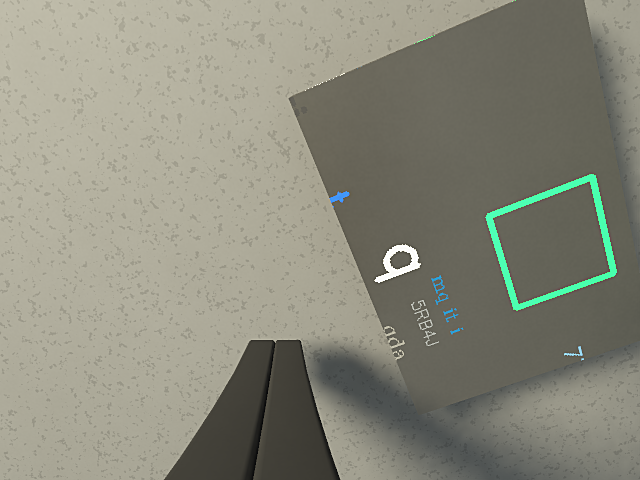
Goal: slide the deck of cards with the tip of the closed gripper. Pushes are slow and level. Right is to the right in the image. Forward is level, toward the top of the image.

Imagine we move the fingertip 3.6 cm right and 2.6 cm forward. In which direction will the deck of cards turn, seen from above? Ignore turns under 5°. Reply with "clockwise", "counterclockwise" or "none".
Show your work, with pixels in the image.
The push goes from (276, 357) to (423, 261).
In the image, it goes mostly right.
The center of mass is at (474, 217). Projected to the push's height, it's at (480, 222).
The push's line passes through the center of mass.
Pushing right, through the center of mass, slides it with almost no turn.
Answer: none
